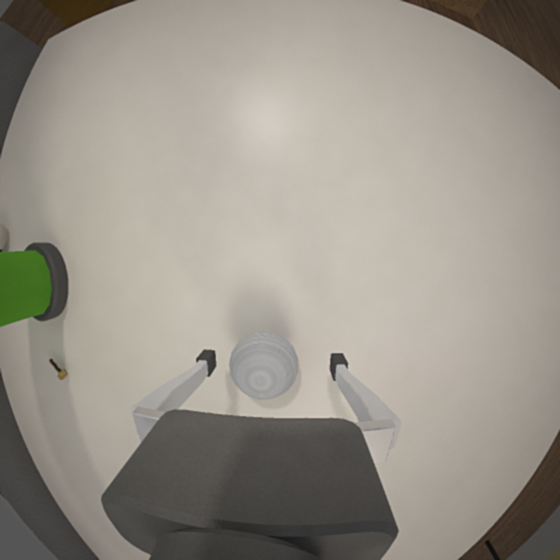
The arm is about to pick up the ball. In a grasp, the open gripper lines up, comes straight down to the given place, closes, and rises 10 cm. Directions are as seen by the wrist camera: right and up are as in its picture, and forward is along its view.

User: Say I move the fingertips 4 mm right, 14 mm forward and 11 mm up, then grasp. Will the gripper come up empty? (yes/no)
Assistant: yes

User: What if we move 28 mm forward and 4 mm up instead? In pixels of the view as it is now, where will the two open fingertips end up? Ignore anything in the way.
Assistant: [224, 343] and [323, 345]

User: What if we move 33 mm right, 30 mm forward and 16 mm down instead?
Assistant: [267, 368] and [362, 367]
